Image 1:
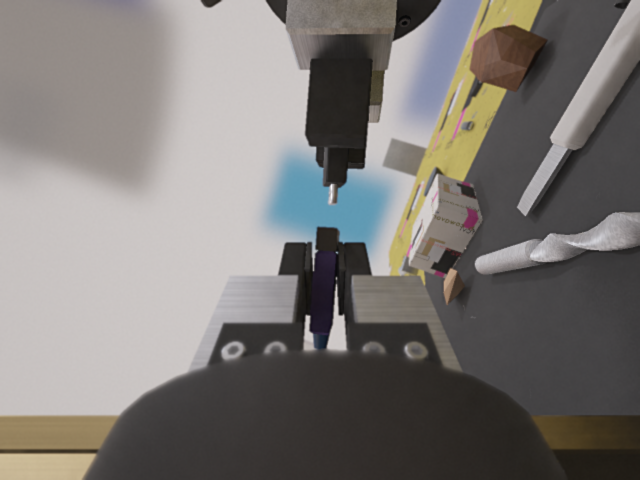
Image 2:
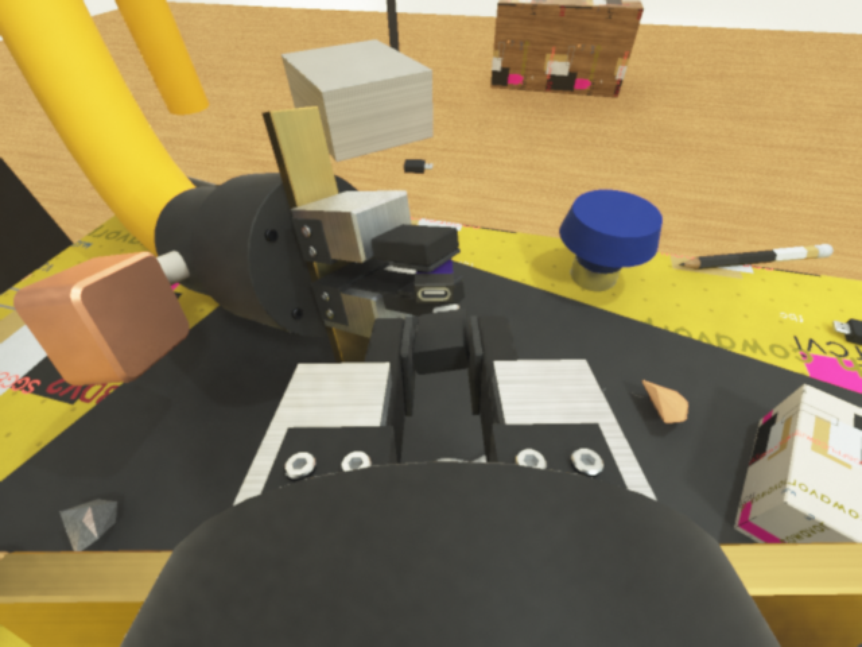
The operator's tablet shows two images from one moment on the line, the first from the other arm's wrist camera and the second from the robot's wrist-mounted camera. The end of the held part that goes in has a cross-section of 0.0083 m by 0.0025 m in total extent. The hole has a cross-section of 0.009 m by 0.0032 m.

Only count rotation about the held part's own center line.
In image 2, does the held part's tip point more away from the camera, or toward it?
away

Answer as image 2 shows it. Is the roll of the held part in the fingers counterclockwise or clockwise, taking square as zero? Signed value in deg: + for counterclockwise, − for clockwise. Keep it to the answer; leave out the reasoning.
+12

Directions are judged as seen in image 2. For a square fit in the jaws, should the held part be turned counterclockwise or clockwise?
clockwise
